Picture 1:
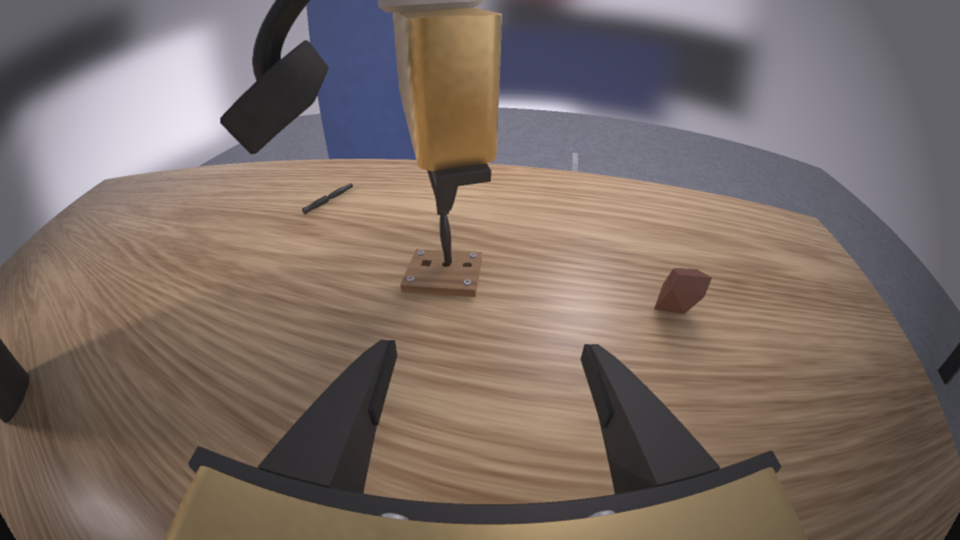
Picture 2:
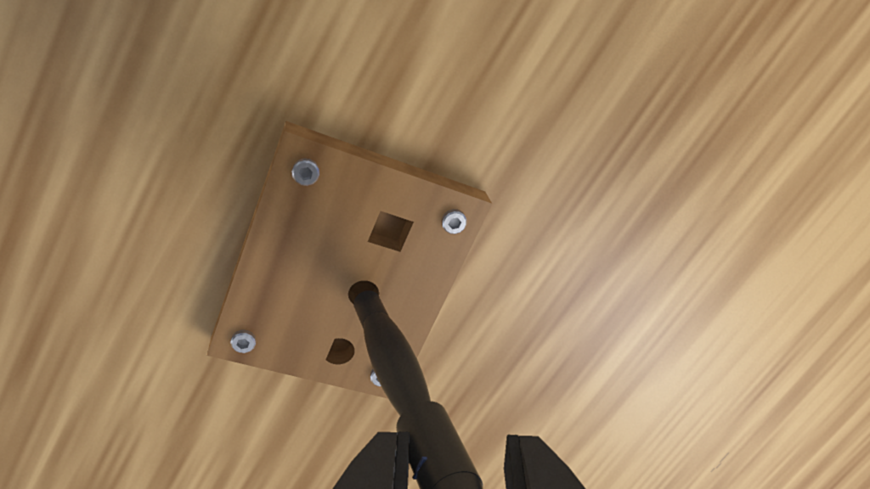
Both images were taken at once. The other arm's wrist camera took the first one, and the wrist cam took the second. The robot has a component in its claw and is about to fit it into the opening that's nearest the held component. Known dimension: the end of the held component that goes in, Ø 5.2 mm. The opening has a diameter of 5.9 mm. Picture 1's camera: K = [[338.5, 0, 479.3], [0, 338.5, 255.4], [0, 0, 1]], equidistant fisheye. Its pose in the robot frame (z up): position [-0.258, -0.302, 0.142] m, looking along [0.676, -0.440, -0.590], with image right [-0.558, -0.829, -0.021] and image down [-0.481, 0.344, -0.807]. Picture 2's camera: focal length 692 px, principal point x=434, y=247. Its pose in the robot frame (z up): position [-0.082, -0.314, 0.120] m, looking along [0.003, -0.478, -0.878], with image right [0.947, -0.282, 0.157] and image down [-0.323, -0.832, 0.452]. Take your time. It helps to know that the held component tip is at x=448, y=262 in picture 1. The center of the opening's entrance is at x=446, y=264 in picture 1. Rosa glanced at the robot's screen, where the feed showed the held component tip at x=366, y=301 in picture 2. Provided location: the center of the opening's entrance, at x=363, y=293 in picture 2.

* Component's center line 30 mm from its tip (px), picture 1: x=444, y=220
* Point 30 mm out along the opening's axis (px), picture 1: x=442, y=225
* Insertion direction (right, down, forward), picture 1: [0.02, 0.81, 0.59]
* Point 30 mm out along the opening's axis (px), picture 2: x=376, y=394
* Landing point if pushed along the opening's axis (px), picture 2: x=366, y=300
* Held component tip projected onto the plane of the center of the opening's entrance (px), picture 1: x=448, y=263

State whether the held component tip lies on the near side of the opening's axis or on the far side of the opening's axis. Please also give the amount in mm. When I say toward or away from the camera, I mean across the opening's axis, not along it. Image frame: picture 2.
Far side, 1 mm

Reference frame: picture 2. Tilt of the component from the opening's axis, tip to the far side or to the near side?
Near side

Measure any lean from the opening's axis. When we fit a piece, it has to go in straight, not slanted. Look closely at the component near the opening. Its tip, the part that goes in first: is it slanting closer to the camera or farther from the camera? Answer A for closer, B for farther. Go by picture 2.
A

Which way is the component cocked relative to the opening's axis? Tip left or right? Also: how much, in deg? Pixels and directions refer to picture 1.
Right, 1 degree
